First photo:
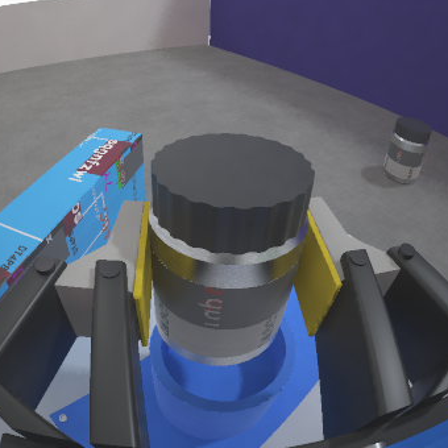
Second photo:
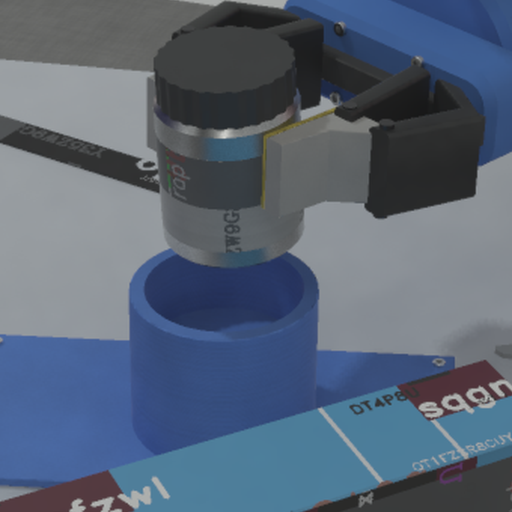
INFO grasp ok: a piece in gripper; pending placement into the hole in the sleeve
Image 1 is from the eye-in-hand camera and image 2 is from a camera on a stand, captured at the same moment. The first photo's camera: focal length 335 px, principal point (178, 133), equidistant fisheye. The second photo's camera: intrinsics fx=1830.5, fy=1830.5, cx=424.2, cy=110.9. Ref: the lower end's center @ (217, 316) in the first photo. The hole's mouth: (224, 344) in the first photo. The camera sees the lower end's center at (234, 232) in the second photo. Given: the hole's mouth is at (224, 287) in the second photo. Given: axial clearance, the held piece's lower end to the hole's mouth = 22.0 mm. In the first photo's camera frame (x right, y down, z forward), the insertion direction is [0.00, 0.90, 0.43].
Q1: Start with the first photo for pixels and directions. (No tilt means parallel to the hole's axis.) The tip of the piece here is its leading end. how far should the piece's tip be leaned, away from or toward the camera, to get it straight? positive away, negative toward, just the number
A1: +4°
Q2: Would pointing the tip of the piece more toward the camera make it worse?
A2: Yes
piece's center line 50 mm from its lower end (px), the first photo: (230, 198)
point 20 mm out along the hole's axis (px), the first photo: (229, 319)
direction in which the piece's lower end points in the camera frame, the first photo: [0.00, 0.93, 0.36]
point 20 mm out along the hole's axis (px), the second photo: (224, 232)
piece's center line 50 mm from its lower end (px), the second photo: (226, 89)
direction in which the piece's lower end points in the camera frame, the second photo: [0.00, 0.86, 0.50]
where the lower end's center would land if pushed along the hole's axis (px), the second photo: (234, 292)
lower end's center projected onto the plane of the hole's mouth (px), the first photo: (213, 345)
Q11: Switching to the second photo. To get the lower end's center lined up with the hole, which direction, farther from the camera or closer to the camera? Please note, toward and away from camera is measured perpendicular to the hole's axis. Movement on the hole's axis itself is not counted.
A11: farther
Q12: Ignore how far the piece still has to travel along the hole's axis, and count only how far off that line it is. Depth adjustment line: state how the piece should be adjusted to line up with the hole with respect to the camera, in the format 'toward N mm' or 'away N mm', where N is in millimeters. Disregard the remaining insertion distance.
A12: away 3.3 mm
